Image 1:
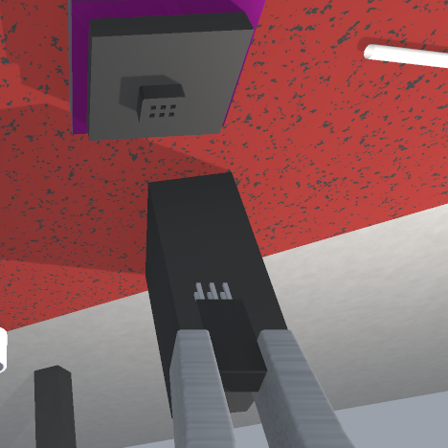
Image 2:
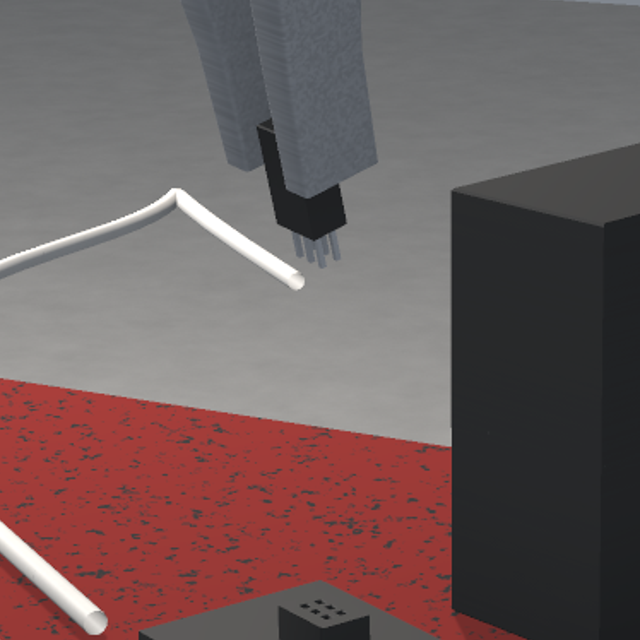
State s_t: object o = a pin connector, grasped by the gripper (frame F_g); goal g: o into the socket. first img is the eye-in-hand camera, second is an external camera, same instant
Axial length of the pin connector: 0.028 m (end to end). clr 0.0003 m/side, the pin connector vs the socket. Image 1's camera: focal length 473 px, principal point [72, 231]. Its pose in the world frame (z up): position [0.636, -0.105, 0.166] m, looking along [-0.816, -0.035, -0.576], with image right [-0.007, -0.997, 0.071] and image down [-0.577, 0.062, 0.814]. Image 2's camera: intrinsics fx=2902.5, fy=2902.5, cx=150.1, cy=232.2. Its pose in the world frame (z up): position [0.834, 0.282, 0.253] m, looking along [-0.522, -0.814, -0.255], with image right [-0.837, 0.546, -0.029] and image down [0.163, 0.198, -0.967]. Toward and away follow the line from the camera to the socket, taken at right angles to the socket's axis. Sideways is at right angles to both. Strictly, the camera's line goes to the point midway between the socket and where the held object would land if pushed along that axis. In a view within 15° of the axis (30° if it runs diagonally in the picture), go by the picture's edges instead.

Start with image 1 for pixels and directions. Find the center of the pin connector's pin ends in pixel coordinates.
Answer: [210, 288]
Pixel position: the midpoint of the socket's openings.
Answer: [162, 111]
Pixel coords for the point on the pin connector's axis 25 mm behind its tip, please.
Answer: [233, 369]
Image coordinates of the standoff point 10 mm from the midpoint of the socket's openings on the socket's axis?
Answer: [167, 130]
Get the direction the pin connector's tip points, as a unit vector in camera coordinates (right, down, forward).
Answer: [0.01, -0.64, 0.77]
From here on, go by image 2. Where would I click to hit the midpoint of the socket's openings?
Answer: [323, 609]
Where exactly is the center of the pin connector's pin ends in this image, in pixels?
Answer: [318, 257]
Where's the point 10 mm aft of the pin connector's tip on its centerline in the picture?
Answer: [309, 211]
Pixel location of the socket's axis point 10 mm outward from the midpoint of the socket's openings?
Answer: [322, 561]
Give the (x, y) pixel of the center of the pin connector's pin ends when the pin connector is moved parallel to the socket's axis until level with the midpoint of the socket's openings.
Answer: [324, 609]
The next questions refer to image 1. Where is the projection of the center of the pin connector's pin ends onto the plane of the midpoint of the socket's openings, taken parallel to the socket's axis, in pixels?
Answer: [162, 111]
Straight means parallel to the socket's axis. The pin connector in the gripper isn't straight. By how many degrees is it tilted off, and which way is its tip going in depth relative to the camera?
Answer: 16°, tip away from the camera
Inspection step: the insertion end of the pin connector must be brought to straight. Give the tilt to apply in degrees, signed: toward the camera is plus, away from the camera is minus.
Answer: 16°
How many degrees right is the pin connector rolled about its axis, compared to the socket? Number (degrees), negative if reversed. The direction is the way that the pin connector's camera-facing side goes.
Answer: 0
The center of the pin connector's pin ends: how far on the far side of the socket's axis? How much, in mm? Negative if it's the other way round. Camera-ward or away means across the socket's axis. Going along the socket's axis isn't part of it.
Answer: +0.1
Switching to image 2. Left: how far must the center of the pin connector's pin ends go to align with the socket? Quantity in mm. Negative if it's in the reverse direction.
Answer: +0.1
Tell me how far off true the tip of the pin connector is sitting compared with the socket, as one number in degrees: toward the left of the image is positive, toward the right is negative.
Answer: -10°
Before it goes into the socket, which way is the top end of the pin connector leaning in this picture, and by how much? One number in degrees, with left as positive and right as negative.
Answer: 10°
